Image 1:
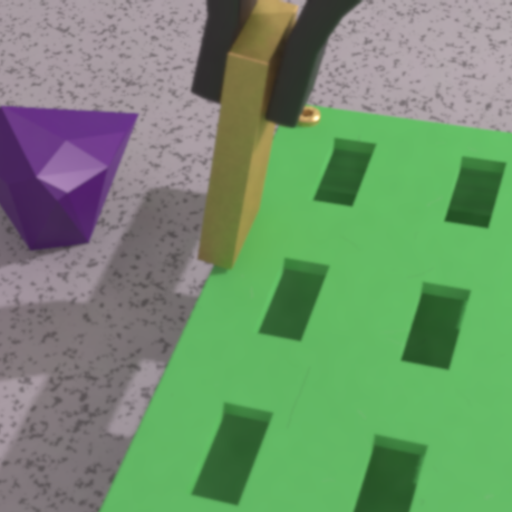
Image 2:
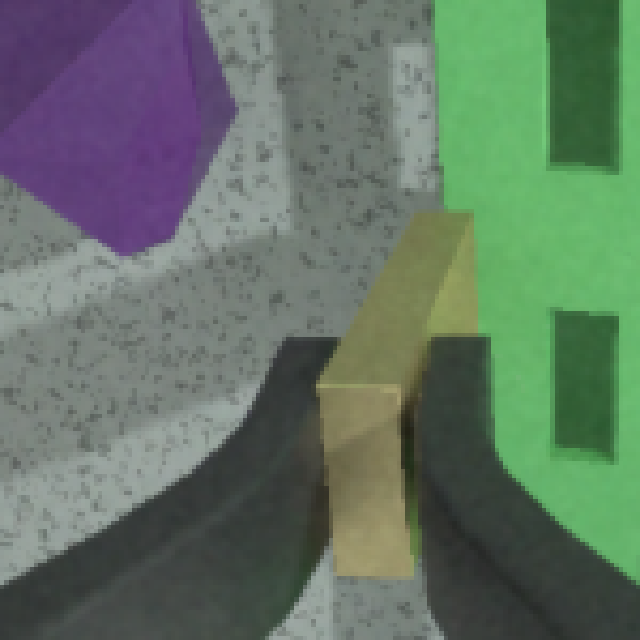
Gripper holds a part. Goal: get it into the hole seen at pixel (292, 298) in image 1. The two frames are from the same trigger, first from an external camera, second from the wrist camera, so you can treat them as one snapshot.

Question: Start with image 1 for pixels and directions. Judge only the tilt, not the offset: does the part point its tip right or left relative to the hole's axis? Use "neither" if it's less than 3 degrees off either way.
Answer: left
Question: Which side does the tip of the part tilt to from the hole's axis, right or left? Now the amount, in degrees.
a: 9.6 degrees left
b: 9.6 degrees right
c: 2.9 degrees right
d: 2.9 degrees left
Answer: a
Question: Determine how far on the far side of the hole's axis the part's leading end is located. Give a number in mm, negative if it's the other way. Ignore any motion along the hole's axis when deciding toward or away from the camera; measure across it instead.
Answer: 17.5
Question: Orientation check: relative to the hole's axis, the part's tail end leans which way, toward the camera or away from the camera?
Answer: toward
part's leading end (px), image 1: [228, 234]
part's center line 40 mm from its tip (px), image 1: [257, 67]
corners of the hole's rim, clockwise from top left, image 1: [284, 257], [330, 265], [301, 341], [253, 332]
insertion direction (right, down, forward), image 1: [0.10, 0.70, 0.71]
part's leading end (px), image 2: [448, 283]
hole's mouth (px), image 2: [582, 388]
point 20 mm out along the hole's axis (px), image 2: [543, 471]
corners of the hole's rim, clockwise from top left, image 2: [545, 308], [618, 314], [617, 464], [548, 457]
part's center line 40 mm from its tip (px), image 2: [384, 440]
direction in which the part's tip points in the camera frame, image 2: [0.07, -0.37, 0.93]
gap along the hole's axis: 0.9 mm
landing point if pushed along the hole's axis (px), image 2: [450, 281]
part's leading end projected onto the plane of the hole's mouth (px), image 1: [228, 238]
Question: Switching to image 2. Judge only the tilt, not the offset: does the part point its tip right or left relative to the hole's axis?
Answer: left
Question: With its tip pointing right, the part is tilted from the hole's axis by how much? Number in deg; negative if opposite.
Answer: -9.6
